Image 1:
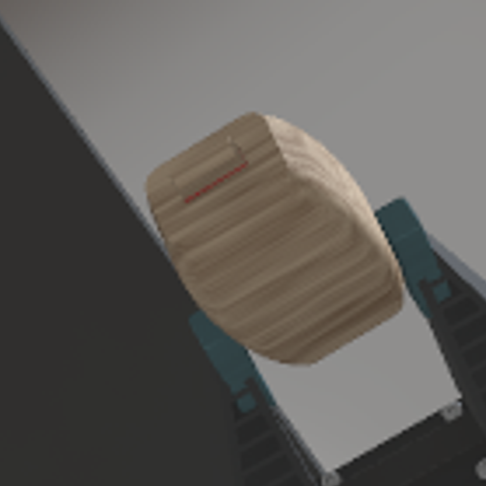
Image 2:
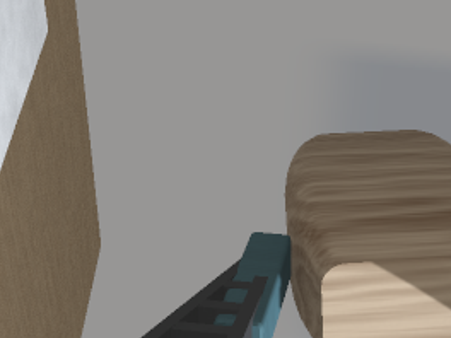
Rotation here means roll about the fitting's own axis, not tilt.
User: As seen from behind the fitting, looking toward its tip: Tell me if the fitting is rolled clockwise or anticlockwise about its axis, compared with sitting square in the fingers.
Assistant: anticlockwise
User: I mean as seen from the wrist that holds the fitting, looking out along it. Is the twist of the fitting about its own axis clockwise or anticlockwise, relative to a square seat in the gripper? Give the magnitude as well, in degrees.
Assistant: anticlockwise, 5 deg
